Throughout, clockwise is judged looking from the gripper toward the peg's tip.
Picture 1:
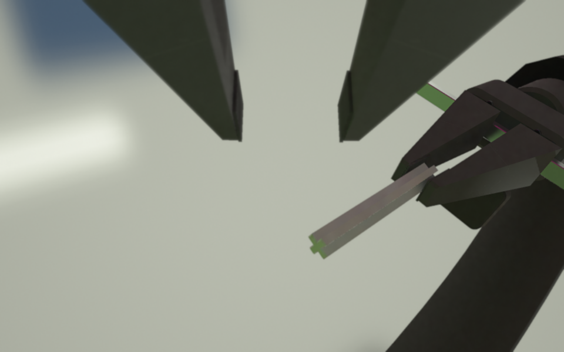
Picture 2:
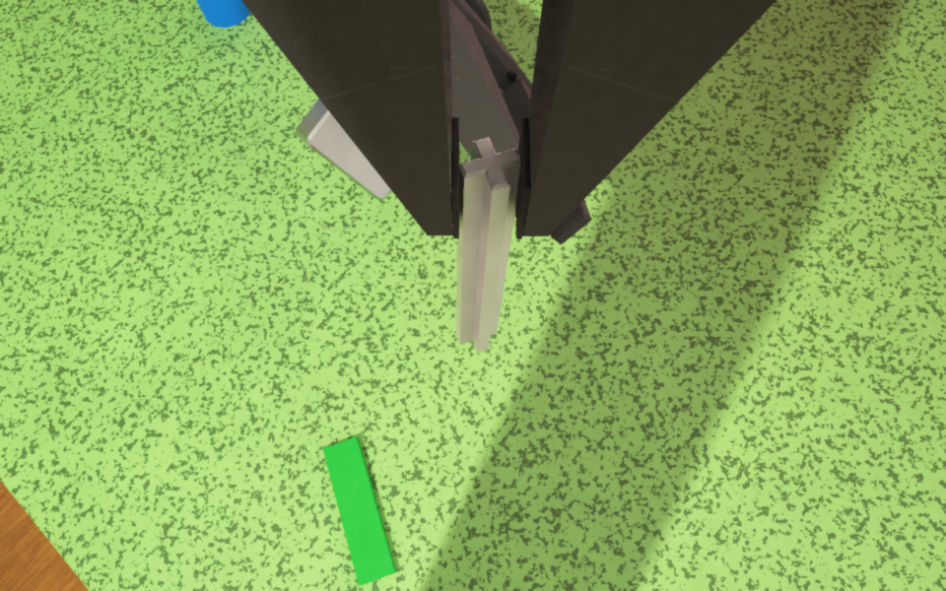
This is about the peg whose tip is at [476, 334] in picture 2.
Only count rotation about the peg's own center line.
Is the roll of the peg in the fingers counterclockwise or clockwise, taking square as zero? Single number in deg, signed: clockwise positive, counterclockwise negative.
-19
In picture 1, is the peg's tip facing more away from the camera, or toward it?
Toward
